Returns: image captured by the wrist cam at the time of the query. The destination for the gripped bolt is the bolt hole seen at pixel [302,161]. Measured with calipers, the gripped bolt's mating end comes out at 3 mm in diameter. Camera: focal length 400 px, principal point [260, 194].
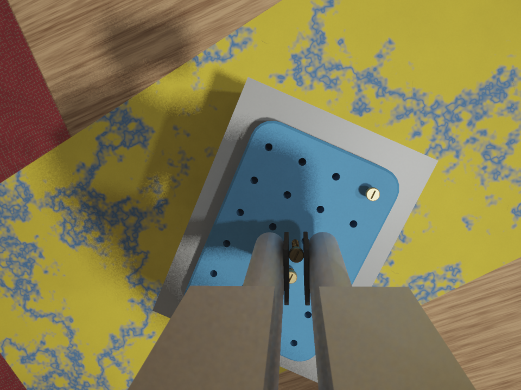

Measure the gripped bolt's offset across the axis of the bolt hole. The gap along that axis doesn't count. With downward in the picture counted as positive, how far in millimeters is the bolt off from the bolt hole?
+33 mm
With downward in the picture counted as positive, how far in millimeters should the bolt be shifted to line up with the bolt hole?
-33 mm
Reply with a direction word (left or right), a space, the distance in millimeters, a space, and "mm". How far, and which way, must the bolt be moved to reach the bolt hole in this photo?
right 3 mm
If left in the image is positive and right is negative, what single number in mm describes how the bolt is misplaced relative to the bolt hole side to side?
+3 mm
